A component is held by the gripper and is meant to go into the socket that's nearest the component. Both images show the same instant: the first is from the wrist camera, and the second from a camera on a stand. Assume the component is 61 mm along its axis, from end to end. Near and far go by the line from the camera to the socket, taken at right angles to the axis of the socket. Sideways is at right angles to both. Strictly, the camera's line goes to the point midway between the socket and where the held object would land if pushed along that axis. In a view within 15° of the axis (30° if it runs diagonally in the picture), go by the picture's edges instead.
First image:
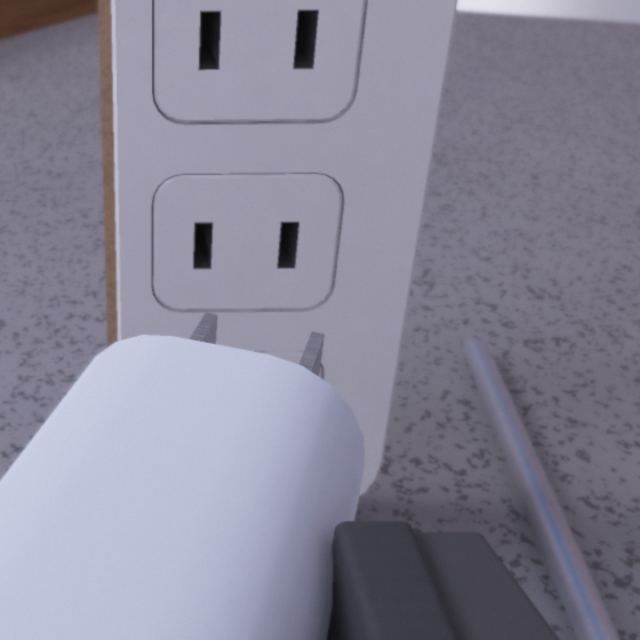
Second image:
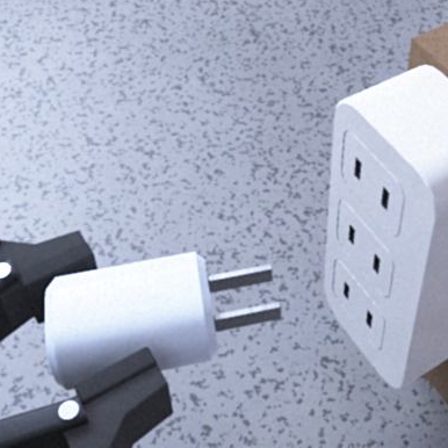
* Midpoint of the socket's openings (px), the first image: [245, 245]
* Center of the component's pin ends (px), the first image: [262, 344]
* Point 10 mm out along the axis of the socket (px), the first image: [253, 274]
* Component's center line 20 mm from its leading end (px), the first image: [216, 441]
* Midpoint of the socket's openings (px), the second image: [363, 249]
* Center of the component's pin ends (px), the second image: [276, 291]
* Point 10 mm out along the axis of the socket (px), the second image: [336, 264]
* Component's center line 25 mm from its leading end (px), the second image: [187, 308]
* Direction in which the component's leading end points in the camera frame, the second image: [0.97, -0.15, 0.20]
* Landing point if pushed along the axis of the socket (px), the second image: [361, 245]
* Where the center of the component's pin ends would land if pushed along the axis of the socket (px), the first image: [236, 244]

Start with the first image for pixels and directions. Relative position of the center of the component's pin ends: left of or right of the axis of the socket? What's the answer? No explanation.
Left

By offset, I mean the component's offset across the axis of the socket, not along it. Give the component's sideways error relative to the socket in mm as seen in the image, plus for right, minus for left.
-1 mm

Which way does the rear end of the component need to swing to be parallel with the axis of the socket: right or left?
Right

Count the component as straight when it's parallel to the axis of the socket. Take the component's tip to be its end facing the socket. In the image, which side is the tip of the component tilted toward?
Right

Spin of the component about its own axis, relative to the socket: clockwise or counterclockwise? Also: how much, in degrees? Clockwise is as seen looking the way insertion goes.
1° clockwise

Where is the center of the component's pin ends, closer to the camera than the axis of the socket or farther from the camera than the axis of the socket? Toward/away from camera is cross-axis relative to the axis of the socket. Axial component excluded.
Closer

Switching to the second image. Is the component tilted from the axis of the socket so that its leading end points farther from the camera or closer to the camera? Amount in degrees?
12° closer

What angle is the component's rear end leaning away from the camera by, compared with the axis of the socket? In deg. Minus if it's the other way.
12
